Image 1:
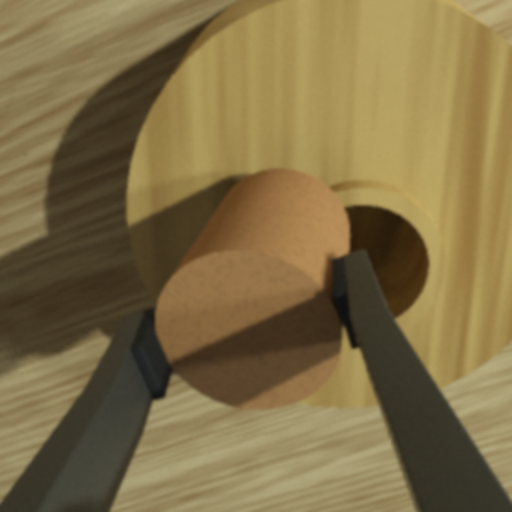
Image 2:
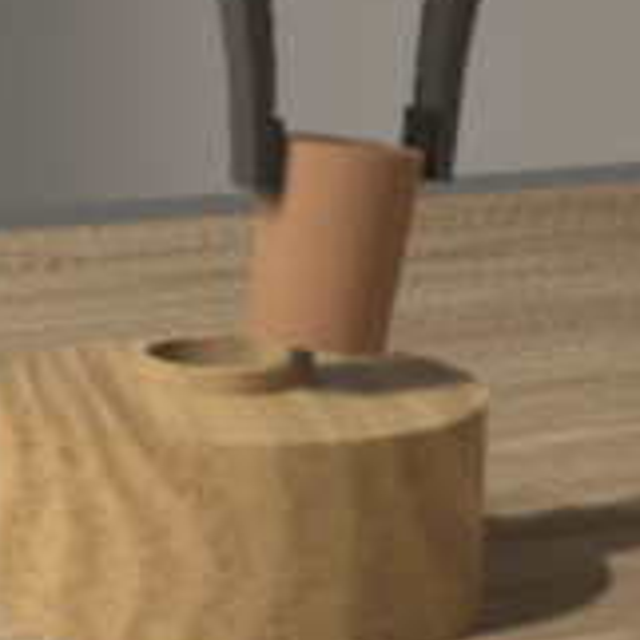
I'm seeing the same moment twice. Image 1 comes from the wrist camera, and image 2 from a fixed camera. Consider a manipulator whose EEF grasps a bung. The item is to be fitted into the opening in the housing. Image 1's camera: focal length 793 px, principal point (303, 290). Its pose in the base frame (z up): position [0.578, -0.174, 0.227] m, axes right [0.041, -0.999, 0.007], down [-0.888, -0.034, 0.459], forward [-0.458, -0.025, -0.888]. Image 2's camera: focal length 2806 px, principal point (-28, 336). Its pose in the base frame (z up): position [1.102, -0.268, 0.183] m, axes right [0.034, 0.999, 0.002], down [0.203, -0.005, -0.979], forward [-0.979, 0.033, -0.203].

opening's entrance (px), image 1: (360, 269)
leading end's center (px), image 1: (283, 231)
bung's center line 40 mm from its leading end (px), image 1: (251, 323)
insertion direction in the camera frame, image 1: [-0.01, -0.46, 0.89]
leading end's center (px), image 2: (314, 341)
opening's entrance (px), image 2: (220, 351)
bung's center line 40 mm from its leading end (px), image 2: (341, 161)
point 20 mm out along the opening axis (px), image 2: (222, 263)
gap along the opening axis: 5 mm
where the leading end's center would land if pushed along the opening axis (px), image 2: (313, 362)
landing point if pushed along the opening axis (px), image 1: (283, 223)
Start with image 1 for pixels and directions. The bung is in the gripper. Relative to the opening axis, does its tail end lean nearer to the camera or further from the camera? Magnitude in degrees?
further, 2 deg
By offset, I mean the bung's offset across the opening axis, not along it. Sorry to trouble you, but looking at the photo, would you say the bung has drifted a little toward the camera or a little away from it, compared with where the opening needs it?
toward
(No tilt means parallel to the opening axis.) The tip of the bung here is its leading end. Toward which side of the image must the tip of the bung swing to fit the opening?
Left
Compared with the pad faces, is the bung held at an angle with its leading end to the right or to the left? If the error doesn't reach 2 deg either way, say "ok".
right
